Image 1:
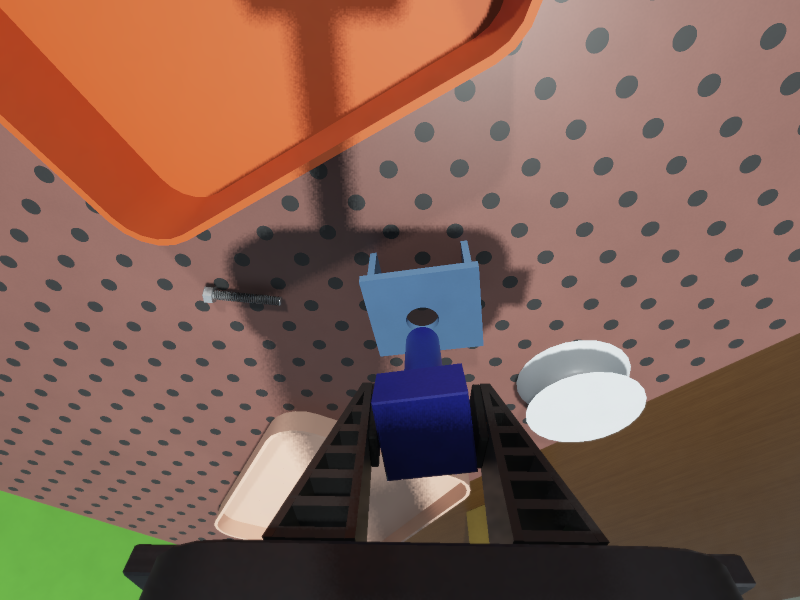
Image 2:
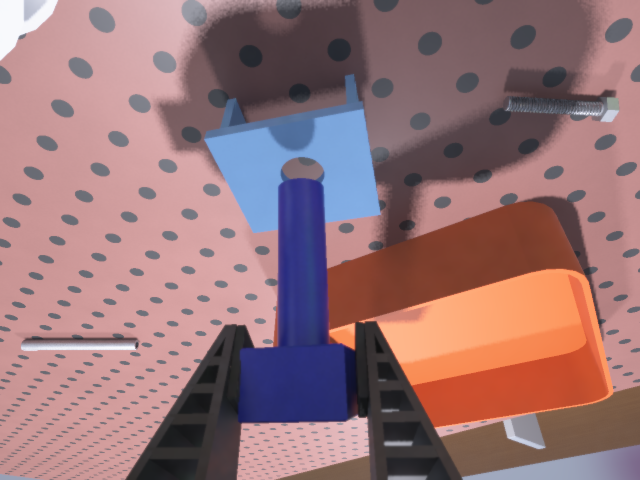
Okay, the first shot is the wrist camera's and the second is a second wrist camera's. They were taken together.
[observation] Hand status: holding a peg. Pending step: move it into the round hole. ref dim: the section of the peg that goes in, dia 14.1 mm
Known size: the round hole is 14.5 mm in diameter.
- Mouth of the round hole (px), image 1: (422, 320)
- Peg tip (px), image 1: (422, 342)
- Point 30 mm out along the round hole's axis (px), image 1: (424, 372)
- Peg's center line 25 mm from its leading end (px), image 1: (423, 370)
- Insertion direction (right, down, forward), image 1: [0.02, -0.63, 0.78]
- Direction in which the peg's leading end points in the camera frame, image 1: [0.04, -0.31, 0.95]
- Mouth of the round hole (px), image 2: (302, 174)
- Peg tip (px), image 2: (300, 188)
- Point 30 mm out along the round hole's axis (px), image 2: (298, 245)
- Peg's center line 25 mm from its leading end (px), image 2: (302, 267)
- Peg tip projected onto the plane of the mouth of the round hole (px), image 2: (302, 166)
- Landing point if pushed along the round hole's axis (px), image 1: (421, 325)

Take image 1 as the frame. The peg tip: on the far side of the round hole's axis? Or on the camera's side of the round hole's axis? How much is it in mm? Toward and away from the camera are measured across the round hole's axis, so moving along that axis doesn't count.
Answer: 3.3 mm to the far side

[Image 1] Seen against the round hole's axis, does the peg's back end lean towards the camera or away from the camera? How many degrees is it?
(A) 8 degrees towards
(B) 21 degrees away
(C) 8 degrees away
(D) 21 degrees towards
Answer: D
